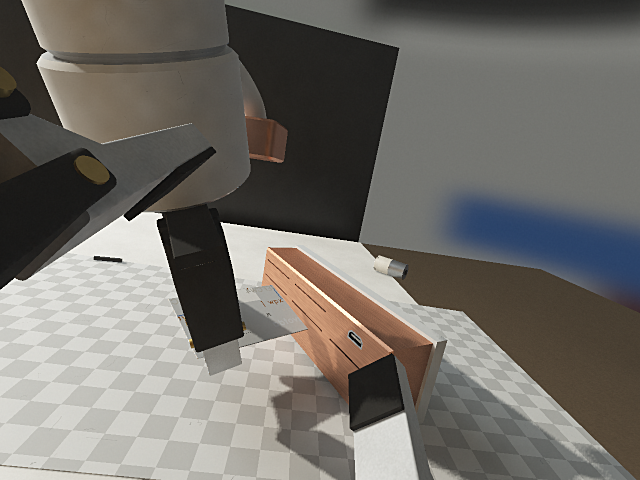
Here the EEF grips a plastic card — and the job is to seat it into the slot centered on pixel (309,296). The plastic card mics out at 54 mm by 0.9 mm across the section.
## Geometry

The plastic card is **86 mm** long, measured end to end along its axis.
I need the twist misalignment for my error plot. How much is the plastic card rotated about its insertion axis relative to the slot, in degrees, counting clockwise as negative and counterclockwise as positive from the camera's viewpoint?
-15.7°

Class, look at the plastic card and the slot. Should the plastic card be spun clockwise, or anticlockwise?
anticlockwise

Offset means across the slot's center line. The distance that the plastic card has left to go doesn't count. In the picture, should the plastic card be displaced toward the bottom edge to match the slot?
No

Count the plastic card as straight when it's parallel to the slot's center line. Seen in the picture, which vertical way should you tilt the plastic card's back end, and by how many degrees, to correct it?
Up, 5.0°

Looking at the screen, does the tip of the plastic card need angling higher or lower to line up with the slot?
Lower

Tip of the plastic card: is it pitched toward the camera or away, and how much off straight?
Away, 11.1°

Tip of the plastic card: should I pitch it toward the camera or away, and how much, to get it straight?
Toward, 11.1°

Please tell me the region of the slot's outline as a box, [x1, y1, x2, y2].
[295, 283, 325, 312]

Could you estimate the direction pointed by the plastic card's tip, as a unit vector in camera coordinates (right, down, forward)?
[0.73, -0.02, 0.69]

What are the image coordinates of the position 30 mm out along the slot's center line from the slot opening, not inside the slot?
(275, 298)

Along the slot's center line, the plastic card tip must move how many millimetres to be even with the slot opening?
17 mm

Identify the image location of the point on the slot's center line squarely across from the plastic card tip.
(290, 298)

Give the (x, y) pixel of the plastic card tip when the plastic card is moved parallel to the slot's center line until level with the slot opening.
(307, 304)

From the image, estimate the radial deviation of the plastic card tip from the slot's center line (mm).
7

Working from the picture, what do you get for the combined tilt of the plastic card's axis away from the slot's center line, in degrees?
12.2
